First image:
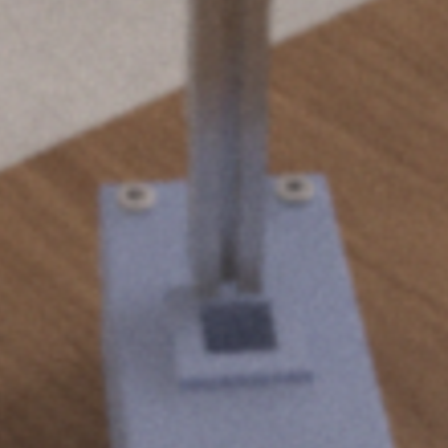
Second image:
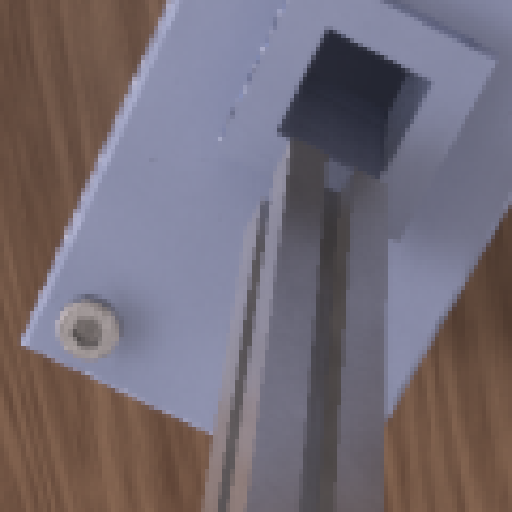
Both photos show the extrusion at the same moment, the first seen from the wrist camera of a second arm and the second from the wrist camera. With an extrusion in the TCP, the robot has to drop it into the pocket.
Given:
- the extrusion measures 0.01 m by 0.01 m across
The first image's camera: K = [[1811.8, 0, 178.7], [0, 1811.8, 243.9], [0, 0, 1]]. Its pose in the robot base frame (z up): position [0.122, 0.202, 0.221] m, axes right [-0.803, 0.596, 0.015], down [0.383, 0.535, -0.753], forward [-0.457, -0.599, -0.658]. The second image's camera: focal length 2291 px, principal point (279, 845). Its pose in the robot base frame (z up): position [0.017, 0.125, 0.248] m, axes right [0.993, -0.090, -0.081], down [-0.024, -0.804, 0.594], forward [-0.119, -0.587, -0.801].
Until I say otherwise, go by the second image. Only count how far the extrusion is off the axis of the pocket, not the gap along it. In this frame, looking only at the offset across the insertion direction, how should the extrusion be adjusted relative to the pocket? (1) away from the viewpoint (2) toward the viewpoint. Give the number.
2

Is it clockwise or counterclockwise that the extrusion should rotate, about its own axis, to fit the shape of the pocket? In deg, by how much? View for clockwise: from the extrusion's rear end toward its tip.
0 degrees

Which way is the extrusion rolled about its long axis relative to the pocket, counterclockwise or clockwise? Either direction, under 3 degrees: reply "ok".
ok

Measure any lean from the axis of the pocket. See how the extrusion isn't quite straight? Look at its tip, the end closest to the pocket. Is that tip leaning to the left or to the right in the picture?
Left
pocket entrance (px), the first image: (238, 327)
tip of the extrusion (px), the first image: (224, 273)
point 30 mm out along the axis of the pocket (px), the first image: (246, 165)
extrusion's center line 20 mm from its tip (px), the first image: (225, 170)
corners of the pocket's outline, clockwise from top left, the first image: (197, 304), (269, 300), (279, 350), (205, 355)
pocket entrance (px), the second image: (353, 107)
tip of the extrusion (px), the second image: (316, 208)
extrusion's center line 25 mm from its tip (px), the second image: (307, 314)
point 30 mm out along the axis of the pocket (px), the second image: (333, 232)
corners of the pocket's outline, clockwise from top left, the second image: (327, 27), (433, 82), (379, 184), (276, 132)
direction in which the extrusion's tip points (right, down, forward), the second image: [0.05, -0.58, 0.81]
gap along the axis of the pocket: 2.3 mm
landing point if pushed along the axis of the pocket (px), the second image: (318, 199)
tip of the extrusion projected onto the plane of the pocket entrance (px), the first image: (224, 284)
